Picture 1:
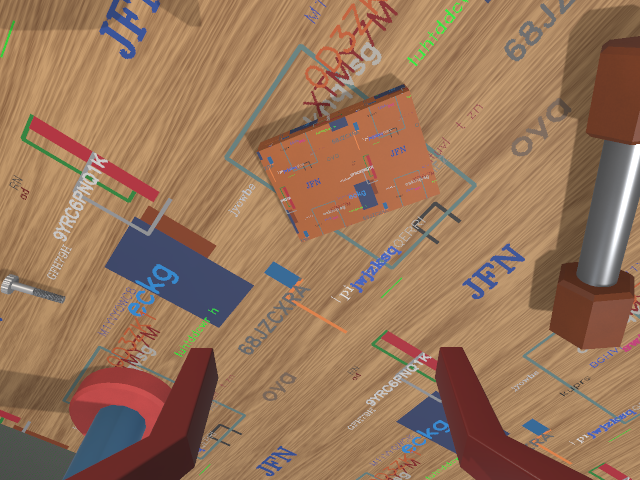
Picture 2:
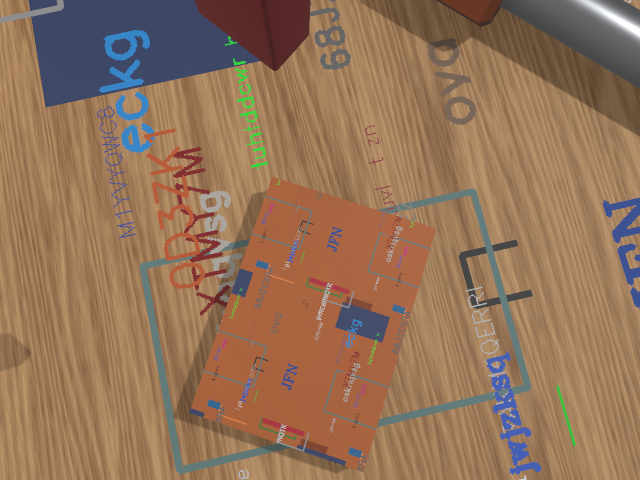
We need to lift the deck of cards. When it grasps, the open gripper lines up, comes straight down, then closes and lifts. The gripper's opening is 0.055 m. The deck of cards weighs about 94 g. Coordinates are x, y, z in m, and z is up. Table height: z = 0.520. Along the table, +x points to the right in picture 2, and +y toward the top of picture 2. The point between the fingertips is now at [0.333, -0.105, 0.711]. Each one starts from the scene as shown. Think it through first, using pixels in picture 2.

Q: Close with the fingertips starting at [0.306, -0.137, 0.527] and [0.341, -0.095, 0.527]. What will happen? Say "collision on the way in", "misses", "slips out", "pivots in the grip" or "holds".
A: Open fingertips: [184, 405] and [276, 295]
Their height above the table: 0.007 m
Way in: a finger hits the deck of cards at [264, 283].
Answer: collision on the way in

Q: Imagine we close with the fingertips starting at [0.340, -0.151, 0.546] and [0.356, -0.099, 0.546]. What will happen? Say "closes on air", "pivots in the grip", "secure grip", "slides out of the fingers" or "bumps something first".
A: Open fingertips: [268, 450] and [315, 300]
Their height above the table: 0.026 m
Way in: clear.
Between the pads: nothing. They close 0.007 m short of it.
Answer: closes on air
